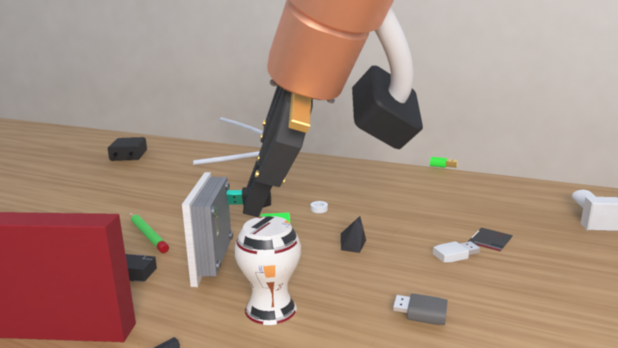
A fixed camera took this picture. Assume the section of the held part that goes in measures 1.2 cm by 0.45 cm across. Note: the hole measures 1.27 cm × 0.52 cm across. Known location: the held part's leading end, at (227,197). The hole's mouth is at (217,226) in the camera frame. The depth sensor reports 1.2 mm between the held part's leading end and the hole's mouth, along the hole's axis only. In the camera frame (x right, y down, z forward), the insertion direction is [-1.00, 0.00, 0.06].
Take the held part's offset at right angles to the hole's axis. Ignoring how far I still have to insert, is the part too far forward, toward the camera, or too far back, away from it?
It's too far back.
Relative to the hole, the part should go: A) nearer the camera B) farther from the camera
A
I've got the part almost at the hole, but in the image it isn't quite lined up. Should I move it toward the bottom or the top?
bottom
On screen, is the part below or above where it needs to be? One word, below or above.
above
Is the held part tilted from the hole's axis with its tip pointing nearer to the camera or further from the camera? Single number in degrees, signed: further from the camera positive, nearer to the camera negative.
-1.1
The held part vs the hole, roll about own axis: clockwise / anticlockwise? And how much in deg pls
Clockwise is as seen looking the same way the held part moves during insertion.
Hard to tell from this view: probably between 2.0° anticlockwise and 32.0° anticlockwise. A closer look or another angle would help.
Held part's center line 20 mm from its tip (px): (253,197)
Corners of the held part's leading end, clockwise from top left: (227,189), (229,200), (228,204), (226,194)
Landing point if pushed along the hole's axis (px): (226,197)
